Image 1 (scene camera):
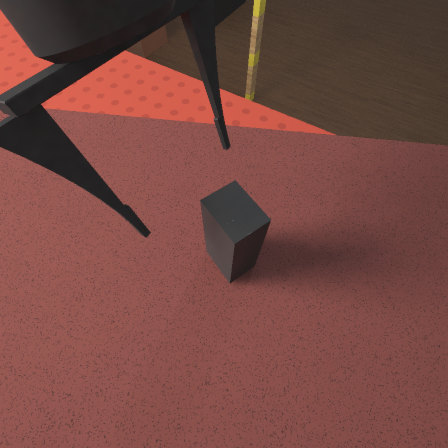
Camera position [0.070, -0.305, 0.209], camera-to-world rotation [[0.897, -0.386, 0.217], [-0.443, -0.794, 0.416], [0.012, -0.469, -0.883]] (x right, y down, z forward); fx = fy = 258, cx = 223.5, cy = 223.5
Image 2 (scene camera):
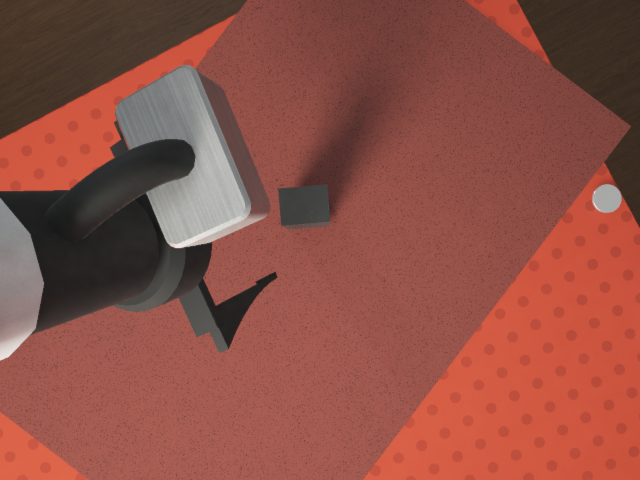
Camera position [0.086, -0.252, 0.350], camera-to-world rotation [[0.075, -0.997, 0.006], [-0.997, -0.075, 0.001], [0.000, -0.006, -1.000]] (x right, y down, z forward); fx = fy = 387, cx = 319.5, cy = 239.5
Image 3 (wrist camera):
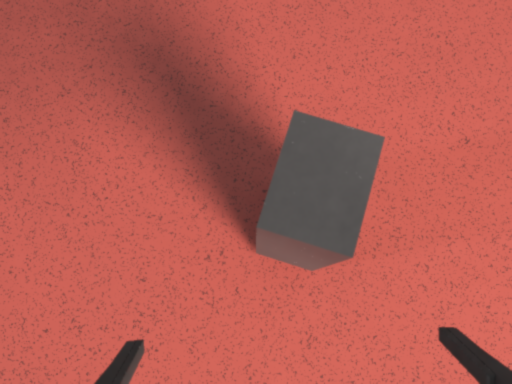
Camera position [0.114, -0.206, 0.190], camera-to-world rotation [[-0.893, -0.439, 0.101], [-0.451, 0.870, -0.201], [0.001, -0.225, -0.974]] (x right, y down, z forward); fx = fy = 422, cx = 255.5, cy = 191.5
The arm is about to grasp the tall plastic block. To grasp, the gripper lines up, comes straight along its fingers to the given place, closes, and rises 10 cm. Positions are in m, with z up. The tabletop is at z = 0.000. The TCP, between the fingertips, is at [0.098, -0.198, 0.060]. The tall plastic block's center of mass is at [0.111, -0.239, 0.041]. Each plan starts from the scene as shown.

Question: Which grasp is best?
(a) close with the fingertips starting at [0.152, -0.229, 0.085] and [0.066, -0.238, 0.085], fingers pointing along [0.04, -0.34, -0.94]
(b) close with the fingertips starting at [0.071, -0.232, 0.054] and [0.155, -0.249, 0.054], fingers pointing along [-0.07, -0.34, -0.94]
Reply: (b)

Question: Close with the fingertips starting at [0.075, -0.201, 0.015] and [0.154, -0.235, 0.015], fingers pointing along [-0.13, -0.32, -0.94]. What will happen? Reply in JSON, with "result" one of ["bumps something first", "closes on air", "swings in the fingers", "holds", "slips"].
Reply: {"result": "slips"}

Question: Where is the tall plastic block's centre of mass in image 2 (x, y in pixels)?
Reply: [306, 209]

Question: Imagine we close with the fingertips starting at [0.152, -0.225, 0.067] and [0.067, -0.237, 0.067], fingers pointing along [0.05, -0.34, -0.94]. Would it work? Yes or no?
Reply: Yes

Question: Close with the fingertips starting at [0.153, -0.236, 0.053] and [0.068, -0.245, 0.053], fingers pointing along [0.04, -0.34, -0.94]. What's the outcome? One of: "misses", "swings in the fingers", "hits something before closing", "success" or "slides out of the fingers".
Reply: success

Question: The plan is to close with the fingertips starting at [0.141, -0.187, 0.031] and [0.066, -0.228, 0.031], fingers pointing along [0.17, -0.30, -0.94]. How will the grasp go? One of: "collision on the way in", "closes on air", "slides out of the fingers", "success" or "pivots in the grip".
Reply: closes on air

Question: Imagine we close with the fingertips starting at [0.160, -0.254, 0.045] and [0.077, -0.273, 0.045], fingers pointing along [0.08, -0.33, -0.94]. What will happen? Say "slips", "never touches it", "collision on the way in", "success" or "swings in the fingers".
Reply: success

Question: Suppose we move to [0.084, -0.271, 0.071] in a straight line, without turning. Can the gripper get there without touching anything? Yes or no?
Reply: No

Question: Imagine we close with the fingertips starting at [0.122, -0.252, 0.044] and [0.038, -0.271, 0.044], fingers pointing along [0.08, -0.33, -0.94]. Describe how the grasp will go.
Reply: A finger hits the tall plastic block on the way in.

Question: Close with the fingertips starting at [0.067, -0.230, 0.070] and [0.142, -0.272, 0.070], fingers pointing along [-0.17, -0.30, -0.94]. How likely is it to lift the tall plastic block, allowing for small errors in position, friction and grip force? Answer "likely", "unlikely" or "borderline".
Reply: borderline

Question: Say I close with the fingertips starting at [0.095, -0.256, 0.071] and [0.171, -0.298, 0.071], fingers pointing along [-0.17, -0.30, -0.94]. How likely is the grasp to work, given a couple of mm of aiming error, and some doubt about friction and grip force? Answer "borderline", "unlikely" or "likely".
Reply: unlikely

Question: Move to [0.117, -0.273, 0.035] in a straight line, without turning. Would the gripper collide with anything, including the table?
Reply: No.

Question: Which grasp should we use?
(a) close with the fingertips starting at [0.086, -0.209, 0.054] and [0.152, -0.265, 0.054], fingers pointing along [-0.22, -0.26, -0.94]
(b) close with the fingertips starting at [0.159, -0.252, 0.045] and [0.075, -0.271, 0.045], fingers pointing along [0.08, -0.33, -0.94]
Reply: (b)

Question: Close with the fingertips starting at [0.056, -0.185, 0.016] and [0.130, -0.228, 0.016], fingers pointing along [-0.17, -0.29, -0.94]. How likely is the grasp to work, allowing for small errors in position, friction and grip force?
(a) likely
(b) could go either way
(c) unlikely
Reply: c
